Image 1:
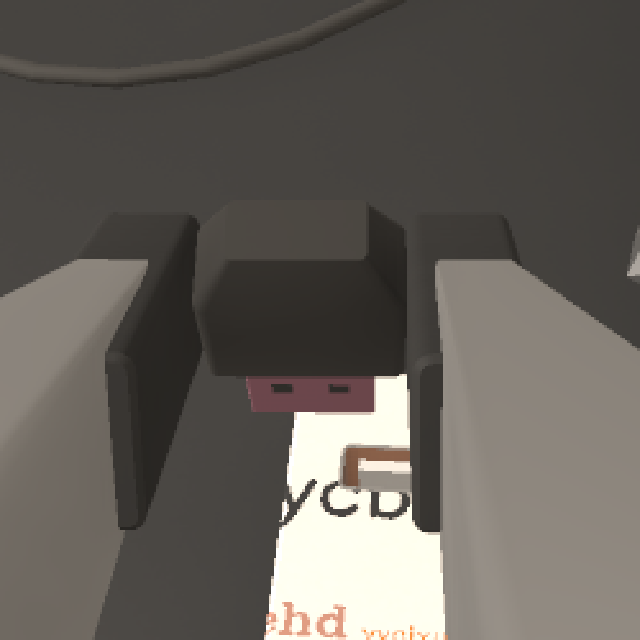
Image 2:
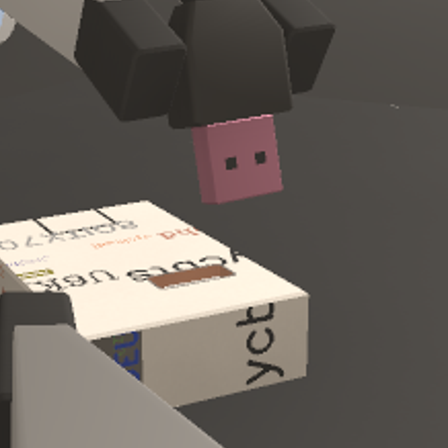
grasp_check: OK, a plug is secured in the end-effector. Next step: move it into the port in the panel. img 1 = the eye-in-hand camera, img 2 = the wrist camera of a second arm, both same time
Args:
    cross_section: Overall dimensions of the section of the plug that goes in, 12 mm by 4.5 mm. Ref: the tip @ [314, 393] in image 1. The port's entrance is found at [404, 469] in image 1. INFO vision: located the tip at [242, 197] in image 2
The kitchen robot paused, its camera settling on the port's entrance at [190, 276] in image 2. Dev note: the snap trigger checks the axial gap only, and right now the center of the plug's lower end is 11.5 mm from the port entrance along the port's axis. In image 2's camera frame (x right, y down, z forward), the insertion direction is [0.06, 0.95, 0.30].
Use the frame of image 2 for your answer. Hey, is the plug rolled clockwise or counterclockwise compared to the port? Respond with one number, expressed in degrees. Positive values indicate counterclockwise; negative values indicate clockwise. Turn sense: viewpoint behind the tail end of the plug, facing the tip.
4

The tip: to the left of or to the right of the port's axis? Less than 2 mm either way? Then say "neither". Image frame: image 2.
right

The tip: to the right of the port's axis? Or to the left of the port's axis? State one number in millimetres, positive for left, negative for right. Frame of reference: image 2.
-7.8

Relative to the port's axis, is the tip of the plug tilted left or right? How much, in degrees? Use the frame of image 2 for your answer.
right, 8°

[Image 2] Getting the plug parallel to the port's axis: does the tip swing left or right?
left

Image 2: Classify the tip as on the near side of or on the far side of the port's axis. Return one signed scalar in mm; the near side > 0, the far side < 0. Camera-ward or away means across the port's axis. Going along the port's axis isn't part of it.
-4.0

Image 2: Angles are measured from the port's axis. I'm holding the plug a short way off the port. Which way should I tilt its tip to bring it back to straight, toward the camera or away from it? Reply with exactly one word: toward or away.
away
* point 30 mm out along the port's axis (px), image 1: [402, 268]
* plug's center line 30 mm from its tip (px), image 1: [296, 231]
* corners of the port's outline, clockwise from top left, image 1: [345, 447], [466, 452], [464, 491], [341, 486]
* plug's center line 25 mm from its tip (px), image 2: [219, 35]
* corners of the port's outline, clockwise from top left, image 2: [146, 278], [218, 264], [235, 274], [161, 289]
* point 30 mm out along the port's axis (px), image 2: [189, 84]
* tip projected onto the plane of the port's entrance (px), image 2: [242, 267]
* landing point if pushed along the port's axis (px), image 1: [320, 462]
